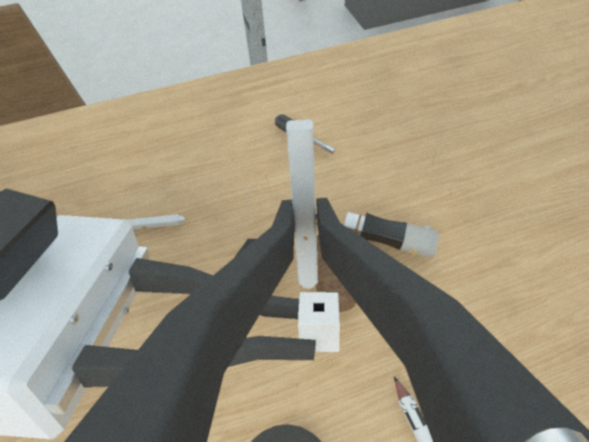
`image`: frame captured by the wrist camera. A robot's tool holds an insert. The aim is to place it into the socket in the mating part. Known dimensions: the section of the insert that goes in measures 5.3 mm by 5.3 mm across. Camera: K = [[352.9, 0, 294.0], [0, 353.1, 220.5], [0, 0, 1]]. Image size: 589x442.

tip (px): (308, 286)
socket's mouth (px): (318, 307)
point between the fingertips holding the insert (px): (305, 214)
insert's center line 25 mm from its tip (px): (306, 245)
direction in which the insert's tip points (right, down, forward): [0.06, 0.79, 0.61]
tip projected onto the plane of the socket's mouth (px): (310, 315)
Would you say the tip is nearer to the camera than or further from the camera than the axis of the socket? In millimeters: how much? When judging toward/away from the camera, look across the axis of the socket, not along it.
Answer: 4.9 mm nearer
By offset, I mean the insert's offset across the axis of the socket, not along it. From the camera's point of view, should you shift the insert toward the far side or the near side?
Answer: The far side
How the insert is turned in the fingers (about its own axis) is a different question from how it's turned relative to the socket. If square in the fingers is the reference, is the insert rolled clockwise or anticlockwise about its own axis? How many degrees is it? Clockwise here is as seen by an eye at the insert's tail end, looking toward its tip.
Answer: Hard to tell from this view: probably between 25° clockwise and 3° anticlockwise. I'd look again from closer, or from another side.
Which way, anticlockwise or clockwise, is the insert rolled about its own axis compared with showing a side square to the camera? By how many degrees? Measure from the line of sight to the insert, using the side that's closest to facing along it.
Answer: Can't tell exactly from this view: somewhere between 11° clockwise and 17° anticlockwise. A closer look or another angle would help.
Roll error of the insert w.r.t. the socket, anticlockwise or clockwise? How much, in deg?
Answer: Can't tell exactly from this view: probably between 2° clockwise and 26° anticlockwise. A closer look or another angle would help.
